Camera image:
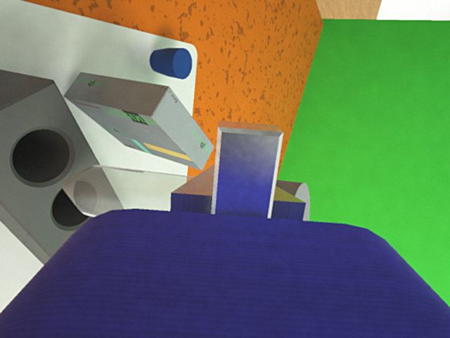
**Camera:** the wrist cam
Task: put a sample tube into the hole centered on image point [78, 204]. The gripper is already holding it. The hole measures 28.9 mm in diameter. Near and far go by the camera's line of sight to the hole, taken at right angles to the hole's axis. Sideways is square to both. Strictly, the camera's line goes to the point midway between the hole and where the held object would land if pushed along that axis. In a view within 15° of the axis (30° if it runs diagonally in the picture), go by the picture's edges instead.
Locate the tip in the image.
(67, 184)

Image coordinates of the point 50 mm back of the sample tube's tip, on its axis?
(136, 197)

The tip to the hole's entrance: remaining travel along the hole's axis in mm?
8 mm

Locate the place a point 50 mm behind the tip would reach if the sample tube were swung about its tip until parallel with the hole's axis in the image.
(130, 215)

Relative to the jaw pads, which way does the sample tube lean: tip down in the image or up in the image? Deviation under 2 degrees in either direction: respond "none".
down

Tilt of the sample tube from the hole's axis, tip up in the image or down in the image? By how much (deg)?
down, 9.4 degrees

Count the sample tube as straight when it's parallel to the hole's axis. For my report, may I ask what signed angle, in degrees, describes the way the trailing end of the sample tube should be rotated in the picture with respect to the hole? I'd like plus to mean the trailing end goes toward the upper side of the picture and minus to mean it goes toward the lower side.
-9.4°

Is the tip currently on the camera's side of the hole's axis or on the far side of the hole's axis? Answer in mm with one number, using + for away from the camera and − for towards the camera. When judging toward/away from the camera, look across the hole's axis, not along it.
-20

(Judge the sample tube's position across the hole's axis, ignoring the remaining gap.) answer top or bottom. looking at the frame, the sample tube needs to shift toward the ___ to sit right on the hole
bottom

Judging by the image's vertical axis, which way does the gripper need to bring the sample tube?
Down
